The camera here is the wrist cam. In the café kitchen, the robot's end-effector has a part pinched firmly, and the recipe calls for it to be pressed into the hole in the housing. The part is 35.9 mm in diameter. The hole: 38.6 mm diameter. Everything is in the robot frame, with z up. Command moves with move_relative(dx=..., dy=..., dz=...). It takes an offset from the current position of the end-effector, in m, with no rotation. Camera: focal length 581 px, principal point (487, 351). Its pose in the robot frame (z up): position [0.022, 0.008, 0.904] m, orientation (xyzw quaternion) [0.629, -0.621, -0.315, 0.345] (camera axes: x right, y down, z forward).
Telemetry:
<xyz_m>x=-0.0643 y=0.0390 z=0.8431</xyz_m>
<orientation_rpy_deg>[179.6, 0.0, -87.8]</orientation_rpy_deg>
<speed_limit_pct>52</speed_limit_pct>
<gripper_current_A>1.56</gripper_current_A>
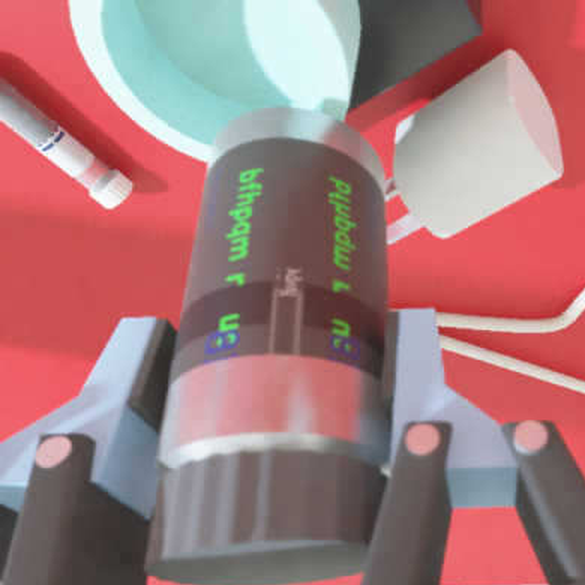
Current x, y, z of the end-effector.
x=-0.0643 y=0.0390 z=0.8431
